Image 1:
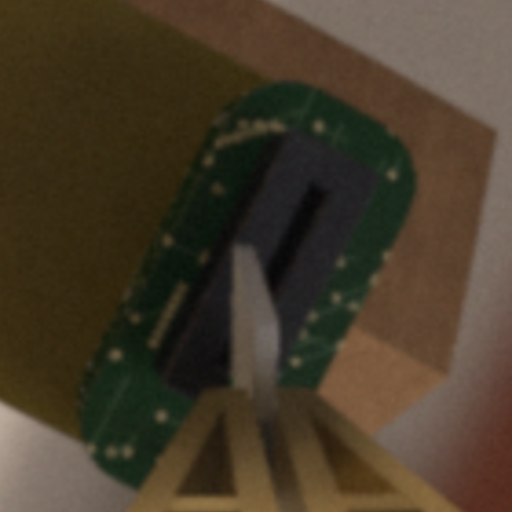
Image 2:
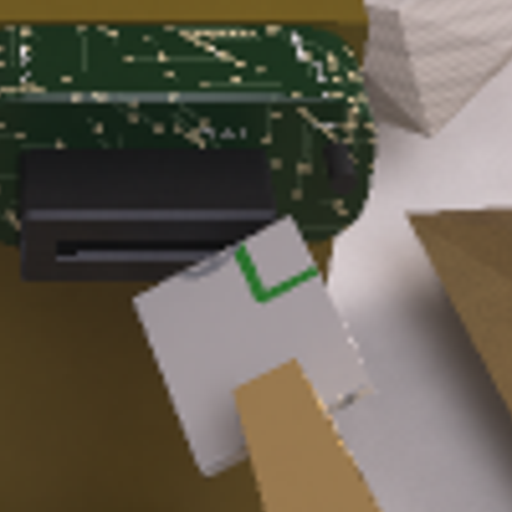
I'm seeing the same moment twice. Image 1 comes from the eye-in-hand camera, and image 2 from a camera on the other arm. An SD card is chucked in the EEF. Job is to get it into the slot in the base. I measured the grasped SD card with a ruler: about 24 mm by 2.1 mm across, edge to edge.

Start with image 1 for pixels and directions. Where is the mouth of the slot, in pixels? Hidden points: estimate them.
[272, 278]
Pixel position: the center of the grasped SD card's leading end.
[241, 345]
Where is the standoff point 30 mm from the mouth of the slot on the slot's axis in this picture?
[330, 304]
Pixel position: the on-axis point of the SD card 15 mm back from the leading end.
[250, 387]
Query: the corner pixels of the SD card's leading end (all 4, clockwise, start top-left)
[233, 244], [252, 244], [247, 440], [230, 440]
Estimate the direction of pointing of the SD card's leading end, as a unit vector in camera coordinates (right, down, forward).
[0.00, -0.26, 0.97]
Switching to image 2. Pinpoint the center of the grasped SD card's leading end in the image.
[213, 260]
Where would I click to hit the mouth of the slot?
[149, 249]
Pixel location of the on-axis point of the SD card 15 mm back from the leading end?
[247, 337]
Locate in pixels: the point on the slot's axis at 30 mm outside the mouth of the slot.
[168, 410]
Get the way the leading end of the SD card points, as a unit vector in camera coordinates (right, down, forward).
[-0.24, -0.72, 0.65]
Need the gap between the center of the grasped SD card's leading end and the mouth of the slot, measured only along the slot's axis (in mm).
2
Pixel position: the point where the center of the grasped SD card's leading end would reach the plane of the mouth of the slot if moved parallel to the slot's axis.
[212, 249]
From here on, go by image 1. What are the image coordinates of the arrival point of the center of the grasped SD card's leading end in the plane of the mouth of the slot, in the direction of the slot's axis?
[238, 342]
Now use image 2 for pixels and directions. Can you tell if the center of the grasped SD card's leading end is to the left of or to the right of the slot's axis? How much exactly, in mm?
8 mm right
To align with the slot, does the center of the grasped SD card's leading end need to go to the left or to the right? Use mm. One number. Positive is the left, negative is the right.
8
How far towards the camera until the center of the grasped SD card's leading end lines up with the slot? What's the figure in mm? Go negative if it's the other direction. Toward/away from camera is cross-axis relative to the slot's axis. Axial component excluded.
2
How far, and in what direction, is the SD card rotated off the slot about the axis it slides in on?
27.9 degrees counterclockwise
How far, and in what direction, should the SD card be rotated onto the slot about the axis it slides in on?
27.9 degrees clockwise
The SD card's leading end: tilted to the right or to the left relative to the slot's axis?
left
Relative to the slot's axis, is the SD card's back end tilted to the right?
yes
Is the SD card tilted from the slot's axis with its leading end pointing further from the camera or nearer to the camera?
nearer
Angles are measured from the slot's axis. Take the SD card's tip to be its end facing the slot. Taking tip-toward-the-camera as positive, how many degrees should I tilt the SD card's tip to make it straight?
-2.2 degrees
